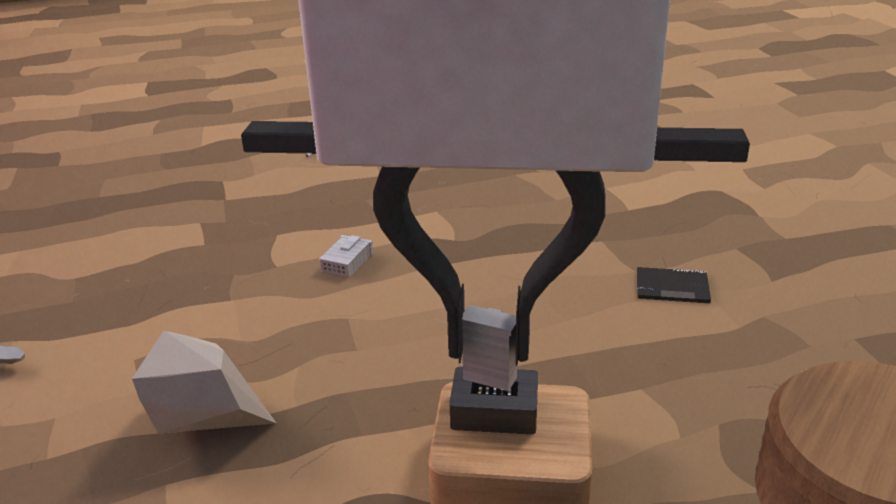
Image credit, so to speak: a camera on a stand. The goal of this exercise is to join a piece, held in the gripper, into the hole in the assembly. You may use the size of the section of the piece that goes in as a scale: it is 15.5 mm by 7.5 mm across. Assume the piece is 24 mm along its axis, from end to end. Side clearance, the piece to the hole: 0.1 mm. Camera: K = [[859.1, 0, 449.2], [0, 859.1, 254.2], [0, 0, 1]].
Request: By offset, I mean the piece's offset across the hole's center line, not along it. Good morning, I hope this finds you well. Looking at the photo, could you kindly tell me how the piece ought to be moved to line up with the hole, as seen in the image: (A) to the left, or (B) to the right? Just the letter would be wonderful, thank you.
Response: B
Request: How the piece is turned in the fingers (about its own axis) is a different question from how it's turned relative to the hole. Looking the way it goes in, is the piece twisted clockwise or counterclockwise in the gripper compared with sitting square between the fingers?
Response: It's twisted clockwise in the gripper.
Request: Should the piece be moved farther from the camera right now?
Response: Yes
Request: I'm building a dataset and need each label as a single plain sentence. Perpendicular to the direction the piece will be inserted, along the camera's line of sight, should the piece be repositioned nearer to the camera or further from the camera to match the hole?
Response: It should be repositioned further from the camera.
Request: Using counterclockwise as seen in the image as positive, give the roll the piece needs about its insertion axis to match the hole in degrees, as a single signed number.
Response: 18
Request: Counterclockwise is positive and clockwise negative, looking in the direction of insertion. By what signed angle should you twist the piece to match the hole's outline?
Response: +18°
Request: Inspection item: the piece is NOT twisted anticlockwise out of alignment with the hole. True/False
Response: True
